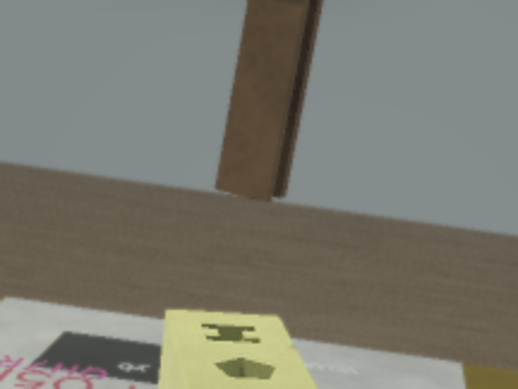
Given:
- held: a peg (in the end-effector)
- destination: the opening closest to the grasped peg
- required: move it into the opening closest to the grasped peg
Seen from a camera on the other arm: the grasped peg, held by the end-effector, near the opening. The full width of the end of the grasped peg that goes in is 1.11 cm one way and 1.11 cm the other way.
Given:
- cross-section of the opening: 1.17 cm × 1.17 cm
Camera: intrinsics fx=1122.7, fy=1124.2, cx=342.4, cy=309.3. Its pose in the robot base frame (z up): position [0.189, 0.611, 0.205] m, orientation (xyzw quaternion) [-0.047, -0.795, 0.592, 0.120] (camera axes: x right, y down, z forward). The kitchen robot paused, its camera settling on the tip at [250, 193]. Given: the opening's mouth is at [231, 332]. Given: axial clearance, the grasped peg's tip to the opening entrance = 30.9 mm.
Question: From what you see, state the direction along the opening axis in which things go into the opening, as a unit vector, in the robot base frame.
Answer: [0.00, 0.00, -1.00]
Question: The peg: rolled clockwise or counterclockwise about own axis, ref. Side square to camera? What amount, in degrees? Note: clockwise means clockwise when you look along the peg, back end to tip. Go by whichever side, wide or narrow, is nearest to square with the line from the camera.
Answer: 20 degrees clockwise
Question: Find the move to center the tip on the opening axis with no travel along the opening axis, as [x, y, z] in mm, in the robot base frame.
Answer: [-0.1, -4.9, 0.0]
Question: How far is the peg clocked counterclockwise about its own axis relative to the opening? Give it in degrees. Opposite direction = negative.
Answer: -30
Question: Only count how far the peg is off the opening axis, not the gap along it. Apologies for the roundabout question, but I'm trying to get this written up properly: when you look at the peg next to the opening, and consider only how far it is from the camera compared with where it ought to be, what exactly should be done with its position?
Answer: Move it farther from the camera
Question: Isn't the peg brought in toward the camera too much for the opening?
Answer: Yes
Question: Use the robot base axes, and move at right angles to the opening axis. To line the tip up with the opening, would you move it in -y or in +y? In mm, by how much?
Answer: 4.9 mm -y
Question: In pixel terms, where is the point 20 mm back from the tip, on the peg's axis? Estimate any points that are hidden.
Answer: [268, 94]
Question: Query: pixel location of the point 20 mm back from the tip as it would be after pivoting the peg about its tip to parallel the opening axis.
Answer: [262, 93]
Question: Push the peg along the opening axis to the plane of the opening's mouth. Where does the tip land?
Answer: [233, 339]
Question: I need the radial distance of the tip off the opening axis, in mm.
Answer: 4.9
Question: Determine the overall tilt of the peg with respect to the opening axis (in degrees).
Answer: 4
